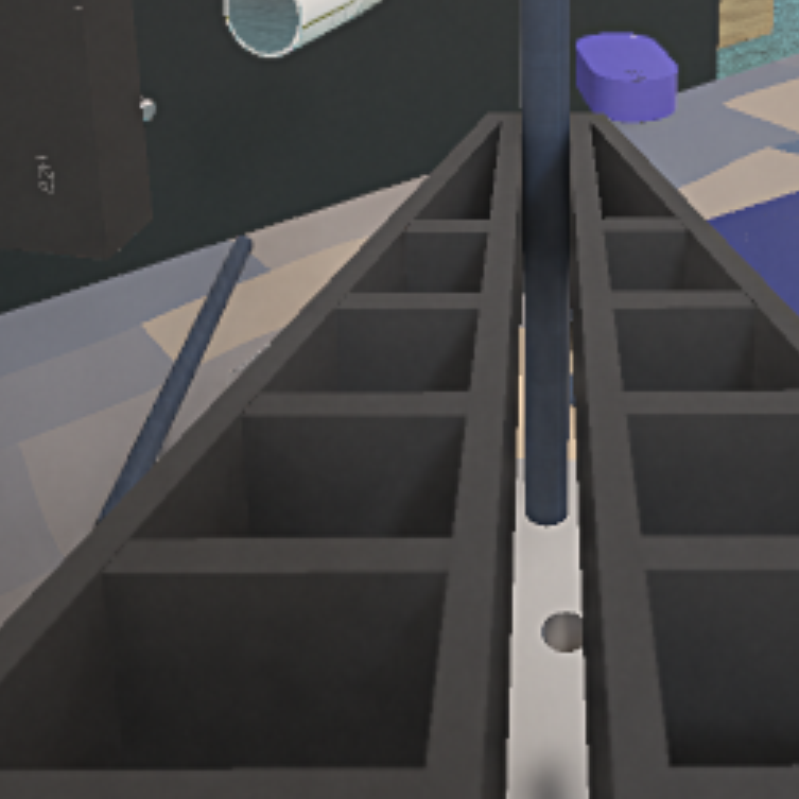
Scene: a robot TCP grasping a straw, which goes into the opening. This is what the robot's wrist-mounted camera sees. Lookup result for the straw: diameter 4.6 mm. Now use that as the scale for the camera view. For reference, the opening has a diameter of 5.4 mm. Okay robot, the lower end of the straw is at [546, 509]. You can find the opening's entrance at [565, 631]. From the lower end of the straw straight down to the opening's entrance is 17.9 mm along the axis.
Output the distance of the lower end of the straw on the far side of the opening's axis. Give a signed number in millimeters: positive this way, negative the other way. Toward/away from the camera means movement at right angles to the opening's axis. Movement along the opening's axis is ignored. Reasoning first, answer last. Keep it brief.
Tip at [546, 509], opening at [565, 631]
Gap along the axis ≈ 17.9 mm
Pushed straight in, it lands at [547, 650]
Its miss has a component of 19.1 px closer to the camera
Scale that way ≈ 7.67 px/mm
Offset = 19.1 / 7.67 = 2.5 mm
Answer: -2.5
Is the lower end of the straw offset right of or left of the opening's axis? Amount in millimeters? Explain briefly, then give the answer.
Tip at [546, 509], opening at [565, 631]
Gap along the axis ≈ 17.9 mm
Pushed straight in, it lands at [547, 650]
Its miss has a component of 18.8 px left
Scale that way ≈ 9.19 px/mm
Offset = 18.8 / 9.19 = 2.0 mm
Answer: 2.0 mm left
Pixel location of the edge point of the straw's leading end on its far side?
[546, 494]
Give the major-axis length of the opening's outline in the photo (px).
49
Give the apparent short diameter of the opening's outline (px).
40
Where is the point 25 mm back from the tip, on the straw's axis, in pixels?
[546, 294]
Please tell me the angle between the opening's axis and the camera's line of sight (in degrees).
45
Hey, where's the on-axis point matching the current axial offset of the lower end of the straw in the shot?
[566, 493]
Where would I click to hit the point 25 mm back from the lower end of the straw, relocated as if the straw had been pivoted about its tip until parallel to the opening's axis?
[546, 294]
